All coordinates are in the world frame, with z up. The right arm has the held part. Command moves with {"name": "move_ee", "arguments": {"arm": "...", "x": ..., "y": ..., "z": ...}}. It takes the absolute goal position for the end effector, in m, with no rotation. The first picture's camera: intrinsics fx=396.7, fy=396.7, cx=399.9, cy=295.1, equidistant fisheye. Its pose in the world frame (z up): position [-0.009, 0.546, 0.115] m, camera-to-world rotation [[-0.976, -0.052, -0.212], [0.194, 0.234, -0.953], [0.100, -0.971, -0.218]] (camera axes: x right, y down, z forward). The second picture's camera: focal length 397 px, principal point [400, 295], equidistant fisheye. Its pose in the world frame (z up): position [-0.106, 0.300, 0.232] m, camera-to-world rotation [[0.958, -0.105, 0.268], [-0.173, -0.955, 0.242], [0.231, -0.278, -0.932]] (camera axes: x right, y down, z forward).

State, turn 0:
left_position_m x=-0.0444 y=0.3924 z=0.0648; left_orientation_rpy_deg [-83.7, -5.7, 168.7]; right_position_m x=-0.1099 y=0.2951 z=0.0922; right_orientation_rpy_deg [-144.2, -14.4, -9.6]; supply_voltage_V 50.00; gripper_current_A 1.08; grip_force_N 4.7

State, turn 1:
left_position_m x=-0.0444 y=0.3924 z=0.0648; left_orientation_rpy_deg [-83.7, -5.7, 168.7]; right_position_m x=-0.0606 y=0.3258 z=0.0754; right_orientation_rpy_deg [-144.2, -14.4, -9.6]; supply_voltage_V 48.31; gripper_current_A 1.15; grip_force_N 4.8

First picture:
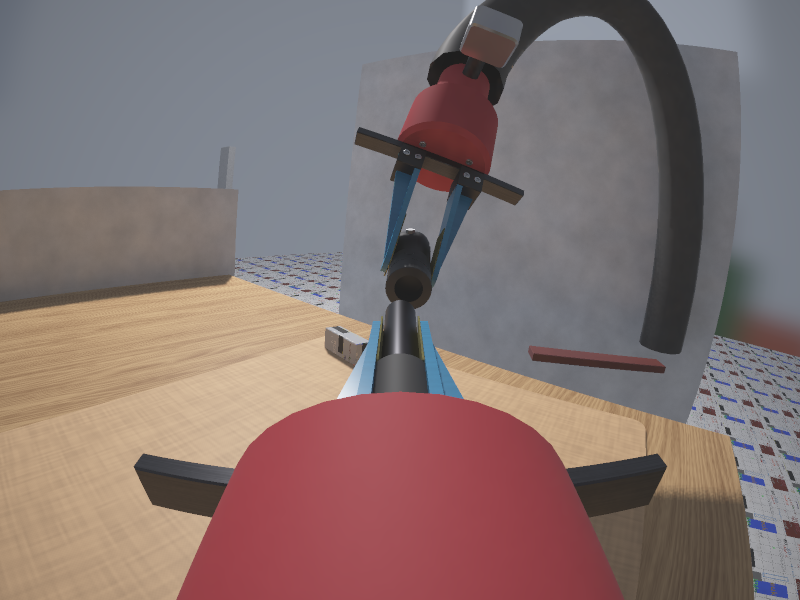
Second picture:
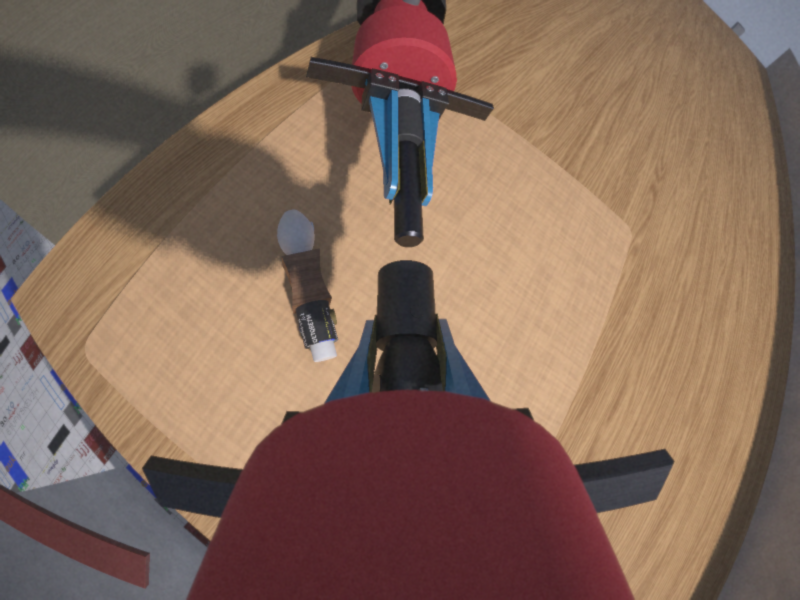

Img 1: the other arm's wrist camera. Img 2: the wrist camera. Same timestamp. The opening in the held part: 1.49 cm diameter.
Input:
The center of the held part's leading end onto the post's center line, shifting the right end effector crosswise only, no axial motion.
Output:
{"name": "move_ee", "arguments": {"arm": "right", "x": -0.0571, "y": 0.3245, "z": 0.0697}}
